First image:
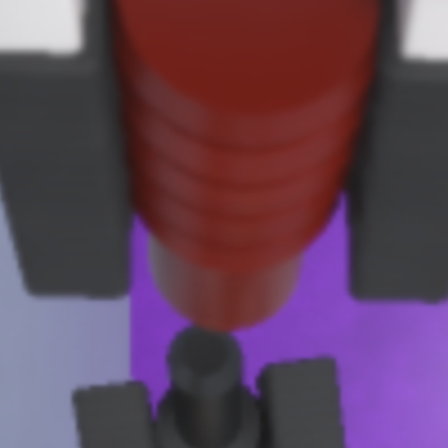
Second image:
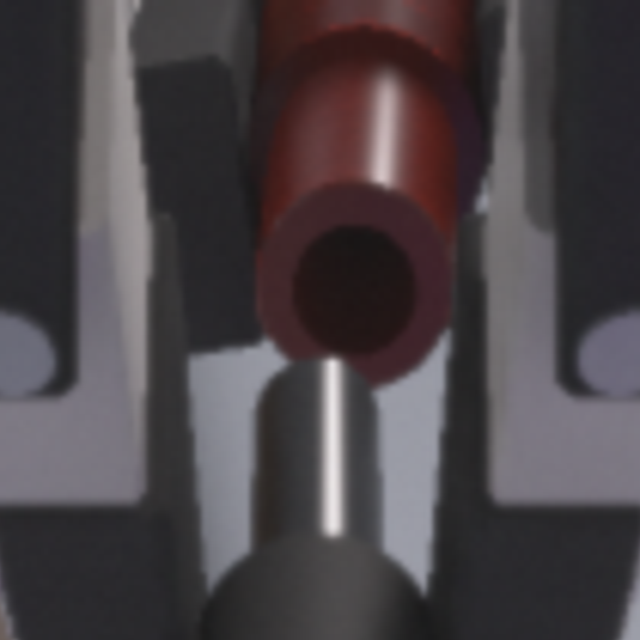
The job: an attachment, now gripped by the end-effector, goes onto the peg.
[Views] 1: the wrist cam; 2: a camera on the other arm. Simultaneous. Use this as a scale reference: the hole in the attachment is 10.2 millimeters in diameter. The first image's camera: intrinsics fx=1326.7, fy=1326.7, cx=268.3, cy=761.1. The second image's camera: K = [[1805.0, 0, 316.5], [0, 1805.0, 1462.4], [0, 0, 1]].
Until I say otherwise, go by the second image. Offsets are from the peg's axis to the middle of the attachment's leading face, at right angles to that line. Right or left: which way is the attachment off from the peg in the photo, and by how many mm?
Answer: Right, 3 mm

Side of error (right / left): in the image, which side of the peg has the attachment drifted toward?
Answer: Right

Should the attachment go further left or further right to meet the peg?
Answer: left

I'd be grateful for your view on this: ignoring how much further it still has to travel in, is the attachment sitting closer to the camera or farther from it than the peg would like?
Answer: farther

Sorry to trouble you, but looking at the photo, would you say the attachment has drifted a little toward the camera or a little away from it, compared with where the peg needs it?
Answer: away

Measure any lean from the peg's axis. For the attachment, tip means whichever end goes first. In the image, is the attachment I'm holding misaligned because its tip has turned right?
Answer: No

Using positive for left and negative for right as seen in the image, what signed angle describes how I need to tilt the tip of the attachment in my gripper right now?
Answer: -3°
